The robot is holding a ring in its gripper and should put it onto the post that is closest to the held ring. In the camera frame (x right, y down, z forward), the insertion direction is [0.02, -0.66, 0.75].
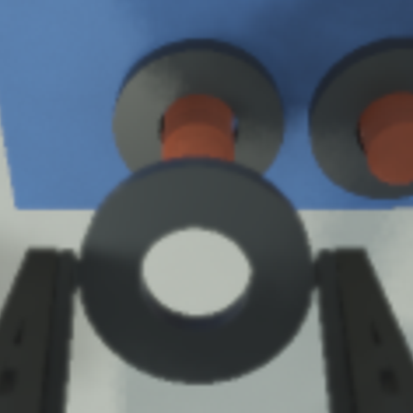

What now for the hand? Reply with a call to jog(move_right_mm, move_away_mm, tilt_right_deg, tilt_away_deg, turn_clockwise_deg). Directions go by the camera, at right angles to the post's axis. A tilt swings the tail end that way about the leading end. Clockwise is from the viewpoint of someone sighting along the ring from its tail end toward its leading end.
jog(0.0, 7.7, 1, 16, 0)
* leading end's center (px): (196, 266)
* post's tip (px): (197, 160)
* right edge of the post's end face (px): (225, 160)
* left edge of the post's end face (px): (170, 159)
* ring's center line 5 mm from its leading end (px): (195, 281)
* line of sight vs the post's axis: 33°
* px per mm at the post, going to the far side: 4.9
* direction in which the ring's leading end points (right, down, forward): [0.04, -0.42, 0.91]
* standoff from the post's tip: 38 mm
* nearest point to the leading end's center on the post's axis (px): (195, 308)
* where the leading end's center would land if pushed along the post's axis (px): (198, 121)
